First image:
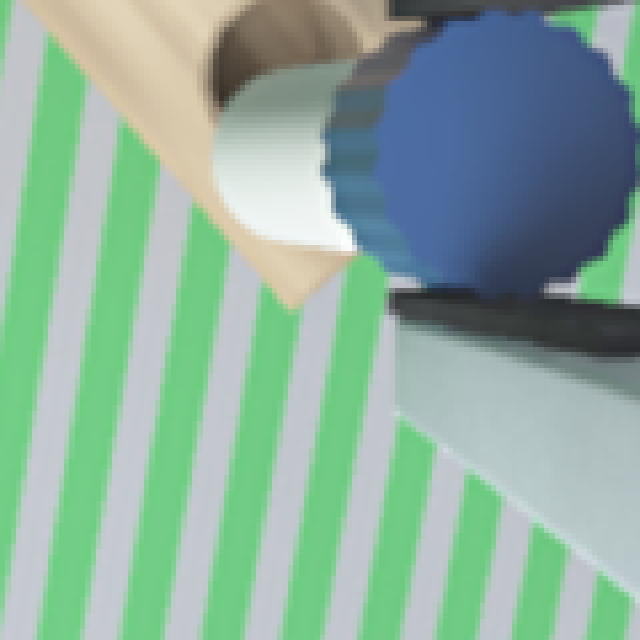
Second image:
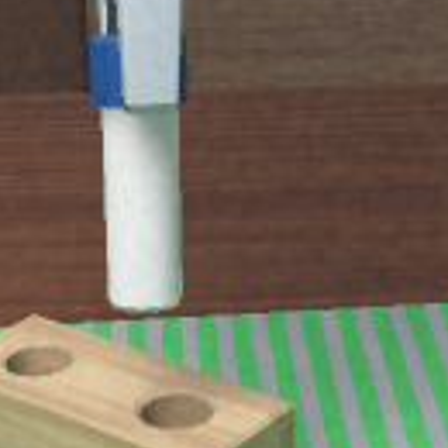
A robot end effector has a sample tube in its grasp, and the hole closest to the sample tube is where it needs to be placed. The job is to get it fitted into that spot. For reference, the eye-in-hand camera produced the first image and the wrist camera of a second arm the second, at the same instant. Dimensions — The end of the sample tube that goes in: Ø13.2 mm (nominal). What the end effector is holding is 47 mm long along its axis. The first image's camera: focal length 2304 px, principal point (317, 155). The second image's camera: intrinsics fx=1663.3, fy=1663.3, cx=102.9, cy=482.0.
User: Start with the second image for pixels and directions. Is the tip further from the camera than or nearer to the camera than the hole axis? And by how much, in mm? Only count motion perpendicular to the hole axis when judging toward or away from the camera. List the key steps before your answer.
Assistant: The second image: tip at (145, 303), hole at (176, 408)
The first image: tip at (293, 155), hole at (291, 74)
Let g be the gap along the axis, d the offset away from the second image's camera, and s the offset to the right in the second image
s ≈ -4.6 mm
In the second image it looks 19.1 mm out along the axis: 0.87 g + 0.5 d = 19.1
In the first image it looks 4.9 mm across the axis (down is positive): -0.89 d - 0.45 s = 4.9
Solving: g = 23.8 mm, d = -3.2 mm
So: 3.2 mm nearer
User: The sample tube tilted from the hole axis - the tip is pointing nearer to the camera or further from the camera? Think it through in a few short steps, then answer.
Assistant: If it were straight, the sample tube would be seen about 64° from end-on
It's seen about 75° from end-on
Its rear end leans 75 - 64 = 11° further from the camera, so its tip points nearer to the camera
So: nearer
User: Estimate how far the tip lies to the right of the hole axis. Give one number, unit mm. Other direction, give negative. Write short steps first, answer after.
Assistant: Tip at (145, 303), hole at (176, 408)
Gap along the axis ≈ 24.0 mm
Pushed straight in, it lands at (152, 417)
Its miss has a component of 24.6 px to the left
Scale that way ≈ 5.3 px/mm
Offset = 24.6 / 5.3 = 4.6 mm
So: -4.6
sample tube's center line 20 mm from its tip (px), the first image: (371, 155)
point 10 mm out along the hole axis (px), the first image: (317, 93)
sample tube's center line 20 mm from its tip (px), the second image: (142, 193)
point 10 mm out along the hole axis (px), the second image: (174, 361)
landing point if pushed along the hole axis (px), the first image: (233, 102)
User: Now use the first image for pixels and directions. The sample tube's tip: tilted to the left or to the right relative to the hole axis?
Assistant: left
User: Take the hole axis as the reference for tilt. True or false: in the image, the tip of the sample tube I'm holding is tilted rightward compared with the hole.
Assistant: False
